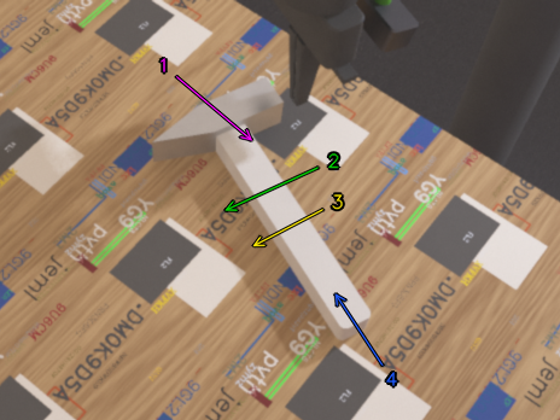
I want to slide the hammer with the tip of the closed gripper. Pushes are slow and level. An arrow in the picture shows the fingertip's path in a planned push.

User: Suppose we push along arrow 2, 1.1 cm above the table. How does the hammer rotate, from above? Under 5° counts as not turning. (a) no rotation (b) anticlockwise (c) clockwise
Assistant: c
